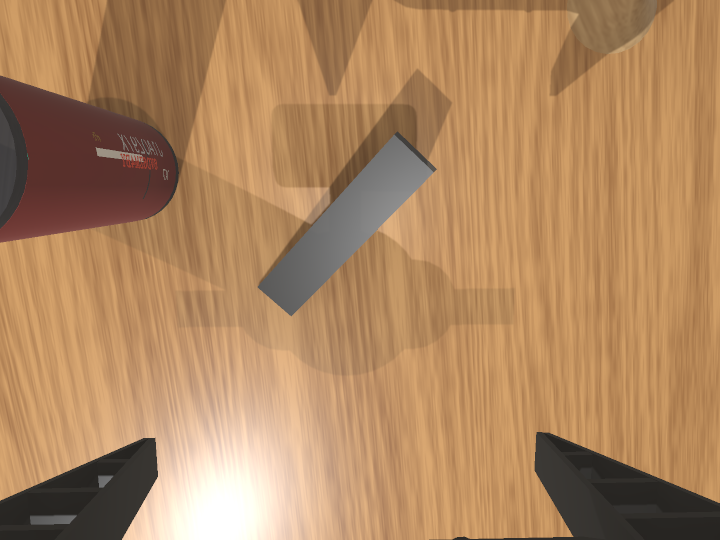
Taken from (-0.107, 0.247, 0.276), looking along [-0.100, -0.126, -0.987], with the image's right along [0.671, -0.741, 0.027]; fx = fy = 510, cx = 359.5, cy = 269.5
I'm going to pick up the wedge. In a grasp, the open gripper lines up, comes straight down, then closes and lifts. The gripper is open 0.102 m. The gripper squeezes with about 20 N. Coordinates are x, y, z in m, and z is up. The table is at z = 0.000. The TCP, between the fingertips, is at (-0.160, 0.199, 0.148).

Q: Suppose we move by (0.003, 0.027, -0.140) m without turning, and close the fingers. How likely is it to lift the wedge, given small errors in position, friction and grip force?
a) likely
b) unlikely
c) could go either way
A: b
